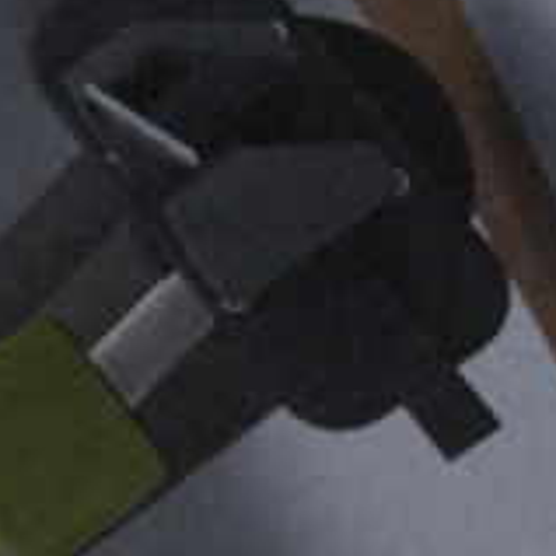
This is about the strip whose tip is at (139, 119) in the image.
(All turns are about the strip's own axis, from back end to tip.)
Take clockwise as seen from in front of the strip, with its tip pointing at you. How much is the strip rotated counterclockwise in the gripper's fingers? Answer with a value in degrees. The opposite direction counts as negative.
+19
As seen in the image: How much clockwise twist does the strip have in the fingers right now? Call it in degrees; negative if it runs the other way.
-19
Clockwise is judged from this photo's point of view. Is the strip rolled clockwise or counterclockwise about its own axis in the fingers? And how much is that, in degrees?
Counterclockwise, 19 degrees
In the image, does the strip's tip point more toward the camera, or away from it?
Toward
